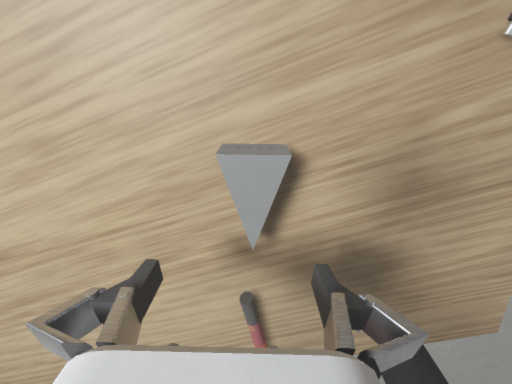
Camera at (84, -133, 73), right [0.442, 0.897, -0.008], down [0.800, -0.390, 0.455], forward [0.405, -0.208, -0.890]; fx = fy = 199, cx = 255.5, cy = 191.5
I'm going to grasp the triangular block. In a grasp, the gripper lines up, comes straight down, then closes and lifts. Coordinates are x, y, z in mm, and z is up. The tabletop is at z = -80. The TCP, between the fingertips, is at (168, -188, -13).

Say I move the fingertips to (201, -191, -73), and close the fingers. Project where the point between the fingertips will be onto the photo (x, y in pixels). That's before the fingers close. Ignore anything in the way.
(257, 243)

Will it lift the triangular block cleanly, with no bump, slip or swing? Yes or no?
No
